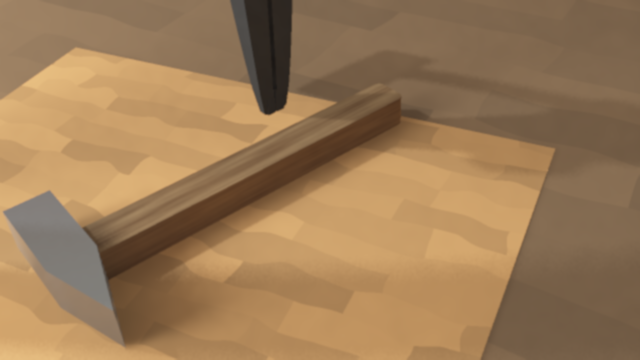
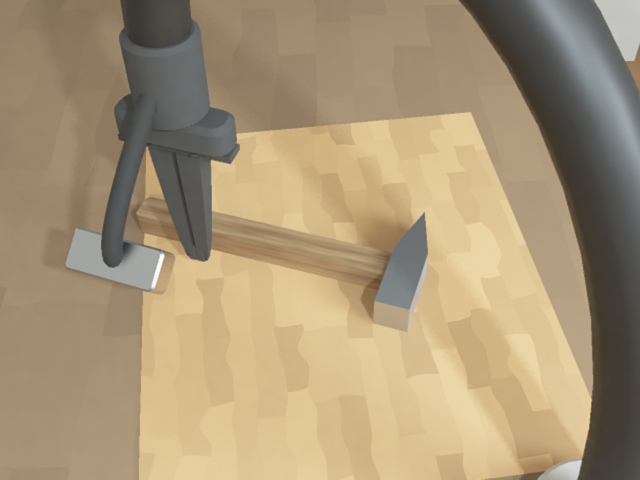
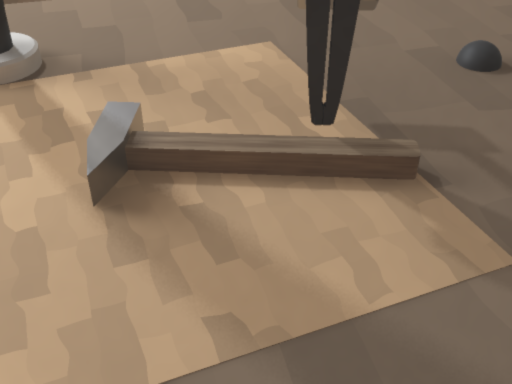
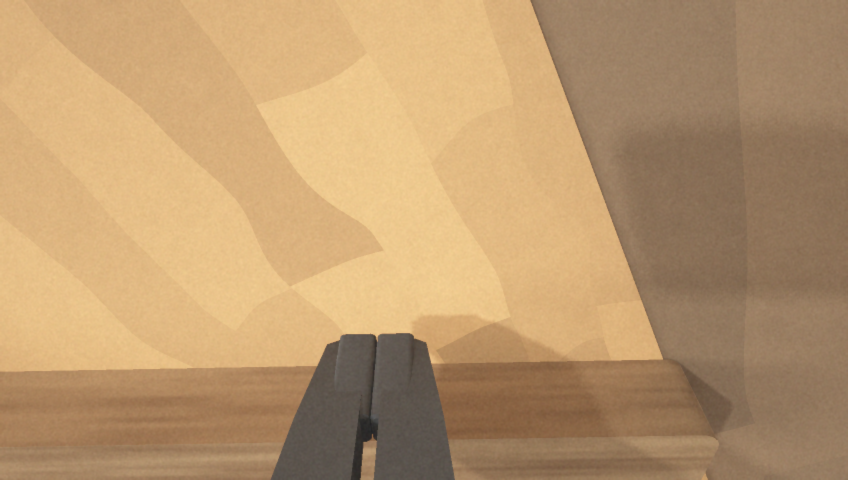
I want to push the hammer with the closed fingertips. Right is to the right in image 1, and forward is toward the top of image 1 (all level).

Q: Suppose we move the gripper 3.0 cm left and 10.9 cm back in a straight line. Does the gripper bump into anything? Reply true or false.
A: true
